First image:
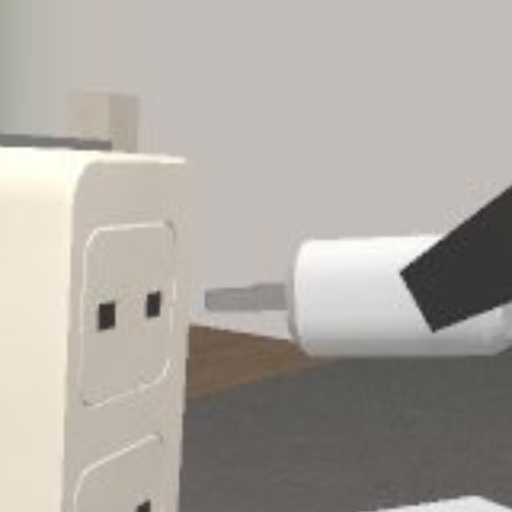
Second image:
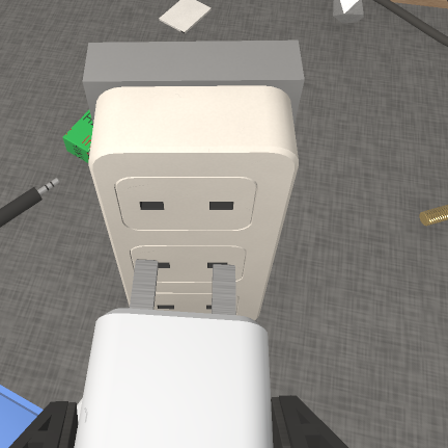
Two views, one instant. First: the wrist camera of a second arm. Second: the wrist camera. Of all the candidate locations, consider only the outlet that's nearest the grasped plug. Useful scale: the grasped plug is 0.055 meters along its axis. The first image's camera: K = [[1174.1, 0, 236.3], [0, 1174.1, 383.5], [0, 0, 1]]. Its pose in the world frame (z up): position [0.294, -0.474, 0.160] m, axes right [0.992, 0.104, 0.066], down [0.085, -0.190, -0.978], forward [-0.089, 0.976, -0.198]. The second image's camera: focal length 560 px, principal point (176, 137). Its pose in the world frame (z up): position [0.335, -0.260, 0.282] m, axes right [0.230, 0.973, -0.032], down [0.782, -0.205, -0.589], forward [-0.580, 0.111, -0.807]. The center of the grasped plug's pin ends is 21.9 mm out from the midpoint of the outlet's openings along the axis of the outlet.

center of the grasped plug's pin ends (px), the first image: (234, 297)
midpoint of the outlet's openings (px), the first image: (131, 310)
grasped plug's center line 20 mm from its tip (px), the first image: (331, 294)
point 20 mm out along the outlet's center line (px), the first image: (223, 321)
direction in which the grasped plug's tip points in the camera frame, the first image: [-0.92, 0.00, 0.39]
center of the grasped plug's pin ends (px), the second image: (185, 264)
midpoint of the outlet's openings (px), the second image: (186, 205)
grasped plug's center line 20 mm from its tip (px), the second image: (181, 332)
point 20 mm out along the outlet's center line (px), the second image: (186, 265)
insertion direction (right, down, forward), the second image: [0.02, -0.81, 0.59]
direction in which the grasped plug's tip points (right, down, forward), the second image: [0.07, -0.72, 0.69]
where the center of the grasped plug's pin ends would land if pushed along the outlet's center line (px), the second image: (185, 197)
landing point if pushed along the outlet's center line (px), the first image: (132, 285)
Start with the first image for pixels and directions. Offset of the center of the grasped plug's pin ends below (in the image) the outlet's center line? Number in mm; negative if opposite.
-5.0
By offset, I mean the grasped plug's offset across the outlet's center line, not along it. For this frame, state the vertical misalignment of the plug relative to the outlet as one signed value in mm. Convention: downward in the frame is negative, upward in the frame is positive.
+5.0 mm
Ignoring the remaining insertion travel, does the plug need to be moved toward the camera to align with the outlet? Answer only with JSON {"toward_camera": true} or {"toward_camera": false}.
{"toward_camera": false}
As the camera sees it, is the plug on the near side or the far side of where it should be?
the near side
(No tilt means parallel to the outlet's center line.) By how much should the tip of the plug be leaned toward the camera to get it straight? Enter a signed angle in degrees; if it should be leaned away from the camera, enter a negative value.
4°
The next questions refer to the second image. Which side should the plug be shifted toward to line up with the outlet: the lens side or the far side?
the far side
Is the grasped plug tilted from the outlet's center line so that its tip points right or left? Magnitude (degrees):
3 degrees right
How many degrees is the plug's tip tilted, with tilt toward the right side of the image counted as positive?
3°
